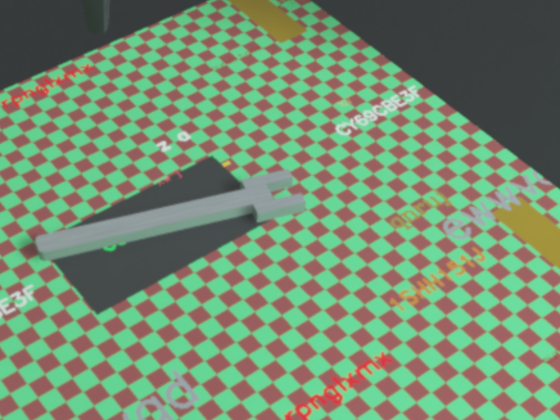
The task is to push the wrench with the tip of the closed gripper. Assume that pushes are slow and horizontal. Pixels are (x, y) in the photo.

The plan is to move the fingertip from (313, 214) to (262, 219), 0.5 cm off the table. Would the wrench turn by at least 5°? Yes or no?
No
